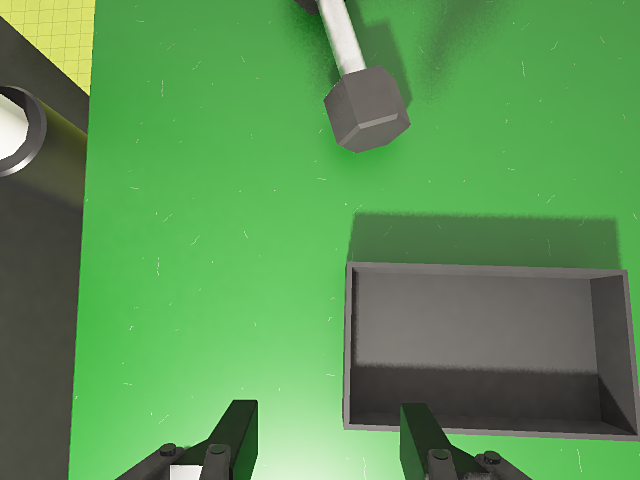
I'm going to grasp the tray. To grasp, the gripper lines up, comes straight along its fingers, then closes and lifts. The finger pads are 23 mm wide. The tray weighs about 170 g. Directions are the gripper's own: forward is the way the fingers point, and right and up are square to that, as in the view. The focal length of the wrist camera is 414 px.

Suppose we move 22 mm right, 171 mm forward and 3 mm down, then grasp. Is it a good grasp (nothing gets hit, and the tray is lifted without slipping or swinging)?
Yes.

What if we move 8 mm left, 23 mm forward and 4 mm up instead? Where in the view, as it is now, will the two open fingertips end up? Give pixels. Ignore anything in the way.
(248, 392) and (372, 394)

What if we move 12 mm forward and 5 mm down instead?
(263, 423) and (395, 426)

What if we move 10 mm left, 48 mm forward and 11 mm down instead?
(255, 397) and (363, 399)
